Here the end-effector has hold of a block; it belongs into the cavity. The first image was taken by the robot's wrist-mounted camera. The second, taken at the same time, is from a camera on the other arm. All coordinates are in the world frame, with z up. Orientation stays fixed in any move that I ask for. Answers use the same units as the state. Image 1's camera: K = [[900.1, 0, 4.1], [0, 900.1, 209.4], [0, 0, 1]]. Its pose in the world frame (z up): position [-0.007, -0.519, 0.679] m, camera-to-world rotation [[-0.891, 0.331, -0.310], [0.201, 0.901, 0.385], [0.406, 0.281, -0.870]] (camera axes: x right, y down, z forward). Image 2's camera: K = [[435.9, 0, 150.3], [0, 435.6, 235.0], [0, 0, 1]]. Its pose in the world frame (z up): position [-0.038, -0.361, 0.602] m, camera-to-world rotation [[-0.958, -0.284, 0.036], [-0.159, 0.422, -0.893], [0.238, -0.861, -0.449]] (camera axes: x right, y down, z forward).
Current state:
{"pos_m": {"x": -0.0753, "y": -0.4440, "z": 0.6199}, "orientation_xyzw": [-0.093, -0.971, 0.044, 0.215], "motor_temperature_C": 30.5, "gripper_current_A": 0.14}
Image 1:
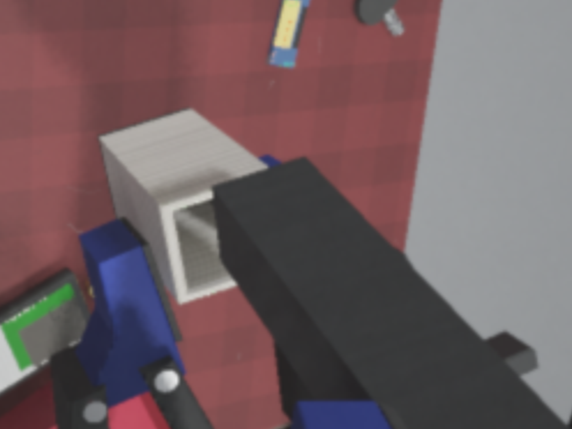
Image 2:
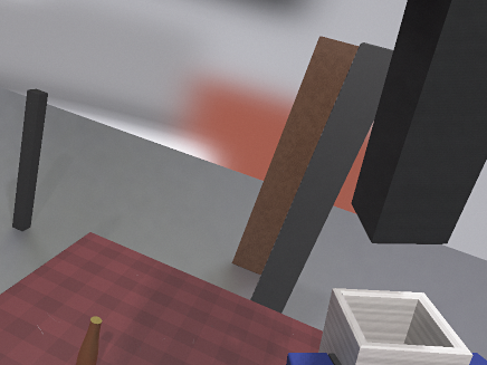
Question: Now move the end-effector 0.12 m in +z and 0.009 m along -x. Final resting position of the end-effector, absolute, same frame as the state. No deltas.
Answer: {"x": -0.0843, "y": -0.4440, "z": 0.7399}
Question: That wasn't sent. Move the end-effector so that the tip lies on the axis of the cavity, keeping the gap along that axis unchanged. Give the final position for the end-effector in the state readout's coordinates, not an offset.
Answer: {"x": -0.0751, "y": -0.4312, "z": 0.6194}
